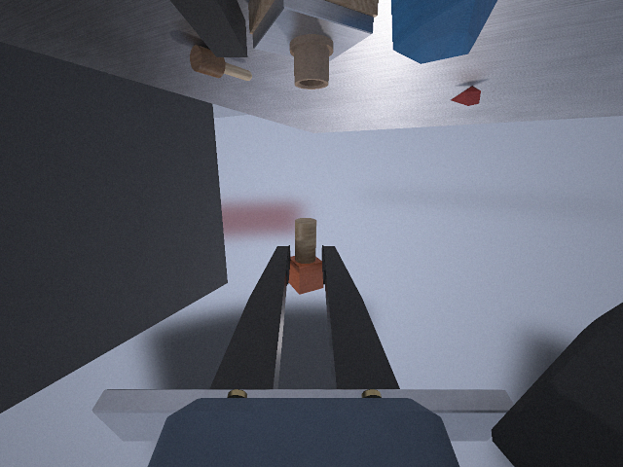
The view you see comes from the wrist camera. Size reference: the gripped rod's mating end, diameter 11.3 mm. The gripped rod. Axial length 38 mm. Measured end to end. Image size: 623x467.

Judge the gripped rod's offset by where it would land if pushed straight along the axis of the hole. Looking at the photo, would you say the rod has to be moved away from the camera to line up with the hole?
Yes
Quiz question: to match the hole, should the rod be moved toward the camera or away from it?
Away from it
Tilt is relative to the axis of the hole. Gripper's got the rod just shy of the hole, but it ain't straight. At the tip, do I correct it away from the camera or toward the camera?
Away
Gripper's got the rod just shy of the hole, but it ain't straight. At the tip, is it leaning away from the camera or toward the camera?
Toward
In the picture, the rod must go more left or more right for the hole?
More right
